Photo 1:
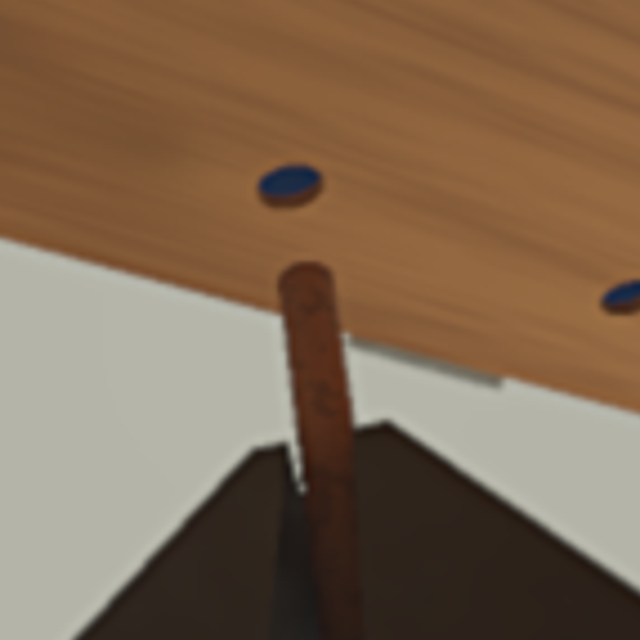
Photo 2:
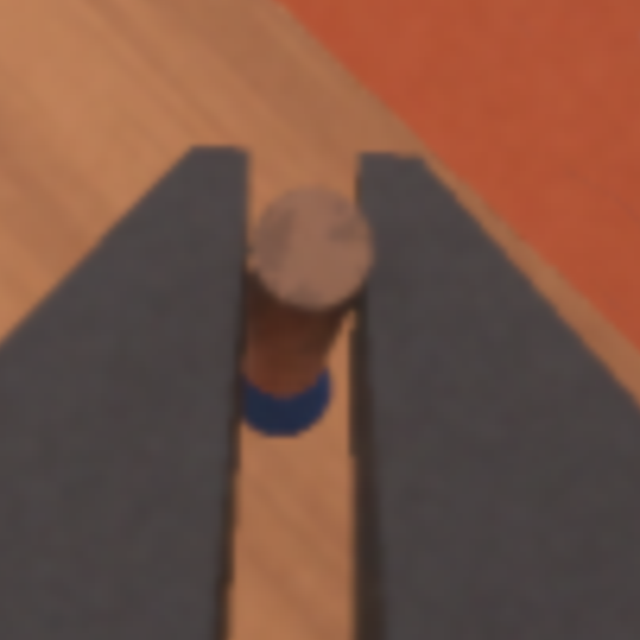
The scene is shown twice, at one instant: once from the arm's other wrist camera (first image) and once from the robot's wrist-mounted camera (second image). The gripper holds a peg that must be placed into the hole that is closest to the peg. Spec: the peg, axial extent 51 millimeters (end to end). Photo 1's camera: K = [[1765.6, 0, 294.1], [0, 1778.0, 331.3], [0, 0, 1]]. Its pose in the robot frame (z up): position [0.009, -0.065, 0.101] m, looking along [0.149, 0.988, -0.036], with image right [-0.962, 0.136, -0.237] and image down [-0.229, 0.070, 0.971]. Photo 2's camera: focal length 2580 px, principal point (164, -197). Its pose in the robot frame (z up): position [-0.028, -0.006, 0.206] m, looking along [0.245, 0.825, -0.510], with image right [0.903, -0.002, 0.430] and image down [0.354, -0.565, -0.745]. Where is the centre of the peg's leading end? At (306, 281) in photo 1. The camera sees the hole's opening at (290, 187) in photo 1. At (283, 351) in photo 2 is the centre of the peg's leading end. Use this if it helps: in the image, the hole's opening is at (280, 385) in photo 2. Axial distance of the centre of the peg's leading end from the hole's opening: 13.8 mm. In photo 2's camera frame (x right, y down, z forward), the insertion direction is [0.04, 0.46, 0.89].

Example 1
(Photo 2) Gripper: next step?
Tilt the peg's tail end 10 degrees toward the top of the picture, pivoting on its leading end. Move the peg 1 mm toward the top of the picture. Then push it straight in.
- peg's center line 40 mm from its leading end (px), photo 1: (347, 593)
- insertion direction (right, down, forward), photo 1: [-0.15, -0.82, 0.56]
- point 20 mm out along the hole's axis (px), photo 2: (279, 308)
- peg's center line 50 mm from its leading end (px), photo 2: (311, 249)
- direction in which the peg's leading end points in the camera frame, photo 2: [0.01, 0.31, 0.95]
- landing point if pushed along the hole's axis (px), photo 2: (283, 401)
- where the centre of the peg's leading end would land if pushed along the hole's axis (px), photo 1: (286, 181)
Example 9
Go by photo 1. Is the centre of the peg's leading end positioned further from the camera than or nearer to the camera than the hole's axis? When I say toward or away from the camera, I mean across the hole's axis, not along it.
nearer
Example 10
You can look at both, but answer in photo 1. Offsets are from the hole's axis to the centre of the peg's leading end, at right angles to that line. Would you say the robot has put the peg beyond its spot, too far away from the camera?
No
